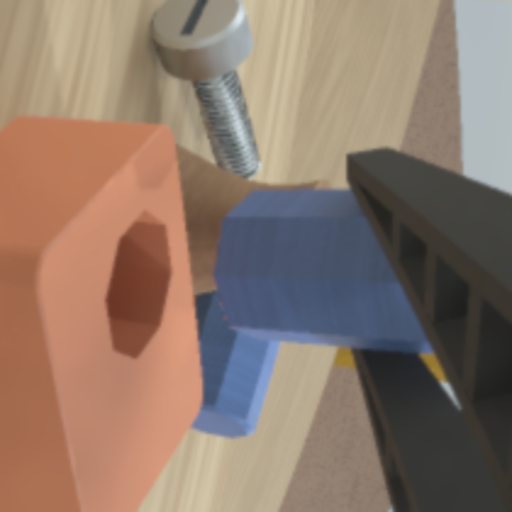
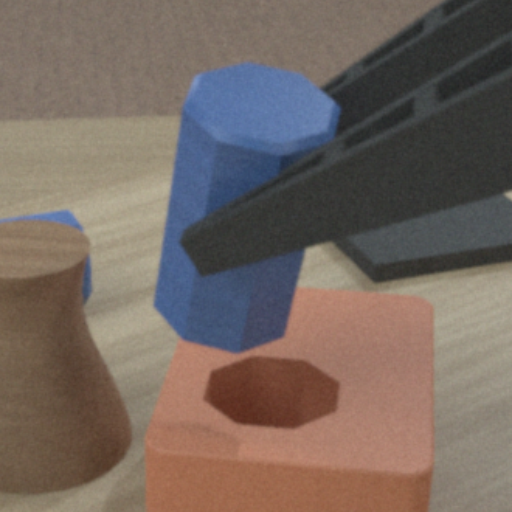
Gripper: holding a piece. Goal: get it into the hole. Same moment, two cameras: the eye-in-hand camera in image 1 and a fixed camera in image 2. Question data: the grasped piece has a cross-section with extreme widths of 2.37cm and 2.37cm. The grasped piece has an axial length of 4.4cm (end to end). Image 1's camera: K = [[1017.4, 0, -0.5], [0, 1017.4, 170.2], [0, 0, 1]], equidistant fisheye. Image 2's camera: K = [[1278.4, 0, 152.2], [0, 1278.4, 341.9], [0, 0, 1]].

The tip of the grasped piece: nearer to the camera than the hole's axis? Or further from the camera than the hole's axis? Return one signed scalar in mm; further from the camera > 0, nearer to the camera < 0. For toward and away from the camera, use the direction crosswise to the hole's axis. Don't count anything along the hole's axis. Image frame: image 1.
7.2
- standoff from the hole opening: 16.7 mm
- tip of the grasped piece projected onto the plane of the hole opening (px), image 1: (162, 253)
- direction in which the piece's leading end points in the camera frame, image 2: [-0.11, 0.73, 0.68]
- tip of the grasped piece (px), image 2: (222, 309)
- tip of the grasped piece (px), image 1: (250, 265)
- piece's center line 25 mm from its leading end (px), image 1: (381, 270)
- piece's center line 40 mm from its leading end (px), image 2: (259, 120)
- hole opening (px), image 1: (140, 285)
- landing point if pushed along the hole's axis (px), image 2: (221, 388)
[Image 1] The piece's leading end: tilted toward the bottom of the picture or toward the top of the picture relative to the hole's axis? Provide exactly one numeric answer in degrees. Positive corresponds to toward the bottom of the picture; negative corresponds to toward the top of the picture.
4
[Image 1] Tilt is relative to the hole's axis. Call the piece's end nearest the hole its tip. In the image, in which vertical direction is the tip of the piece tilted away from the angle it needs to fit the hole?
Down
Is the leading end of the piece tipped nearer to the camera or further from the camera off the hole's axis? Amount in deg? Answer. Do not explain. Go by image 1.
further, 14°
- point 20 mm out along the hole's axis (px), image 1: (250, 301)
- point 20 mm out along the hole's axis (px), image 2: (275, 294)
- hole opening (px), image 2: (271, 390)
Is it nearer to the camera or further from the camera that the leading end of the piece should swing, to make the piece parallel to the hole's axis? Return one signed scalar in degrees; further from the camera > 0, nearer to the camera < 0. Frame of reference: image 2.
-13
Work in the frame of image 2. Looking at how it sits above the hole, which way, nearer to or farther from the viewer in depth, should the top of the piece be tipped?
Away from the viewer
